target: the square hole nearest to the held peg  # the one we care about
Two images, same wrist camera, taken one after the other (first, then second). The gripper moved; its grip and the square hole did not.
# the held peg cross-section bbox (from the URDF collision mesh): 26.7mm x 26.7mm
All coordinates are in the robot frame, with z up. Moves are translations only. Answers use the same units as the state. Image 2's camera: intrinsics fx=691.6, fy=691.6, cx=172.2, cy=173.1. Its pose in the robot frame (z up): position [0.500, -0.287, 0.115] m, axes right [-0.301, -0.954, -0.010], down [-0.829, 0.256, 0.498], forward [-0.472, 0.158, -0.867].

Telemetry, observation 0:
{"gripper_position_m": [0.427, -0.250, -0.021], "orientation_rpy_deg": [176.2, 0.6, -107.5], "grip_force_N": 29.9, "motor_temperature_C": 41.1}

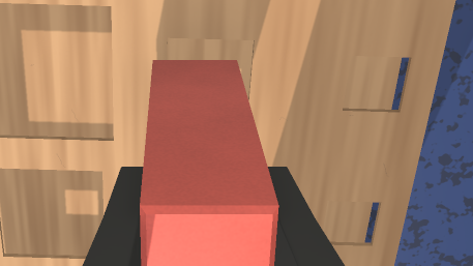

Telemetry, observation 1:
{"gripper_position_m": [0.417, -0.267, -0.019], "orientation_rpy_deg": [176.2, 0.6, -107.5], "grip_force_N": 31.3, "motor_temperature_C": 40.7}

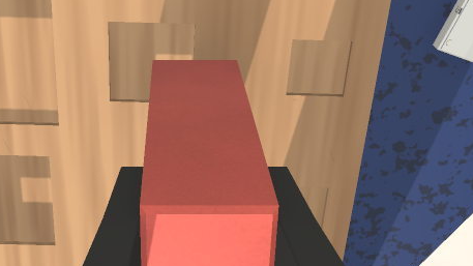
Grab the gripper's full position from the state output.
[0.417, -0.267, -0.019]
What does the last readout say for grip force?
31.3 N
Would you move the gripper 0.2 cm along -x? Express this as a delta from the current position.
[-0.002, 0.000, 0.000]
